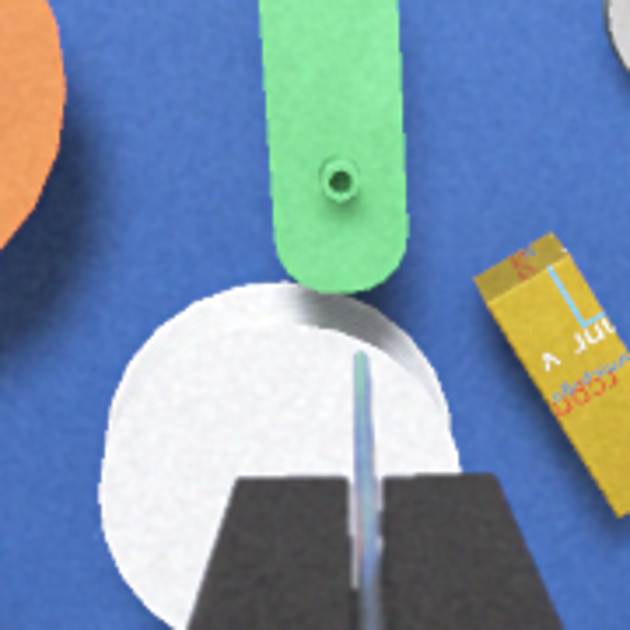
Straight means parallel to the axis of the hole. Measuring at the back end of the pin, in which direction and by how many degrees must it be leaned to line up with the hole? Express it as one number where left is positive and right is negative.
-3°
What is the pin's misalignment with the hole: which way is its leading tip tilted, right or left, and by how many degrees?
Right, 3 degrees
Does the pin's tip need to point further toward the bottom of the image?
Yes
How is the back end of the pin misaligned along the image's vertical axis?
Tilted down
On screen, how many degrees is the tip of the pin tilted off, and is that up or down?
2°, up
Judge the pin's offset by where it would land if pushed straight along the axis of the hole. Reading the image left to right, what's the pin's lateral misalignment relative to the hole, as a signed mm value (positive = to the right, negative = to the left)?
-2.2 mm
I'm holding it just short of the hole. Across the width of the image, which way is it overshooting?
To the left.
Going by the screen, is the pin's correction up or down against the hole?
The correction is up on the screen.
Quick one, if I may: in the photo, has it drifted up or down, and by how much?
Down, 1.0 mm
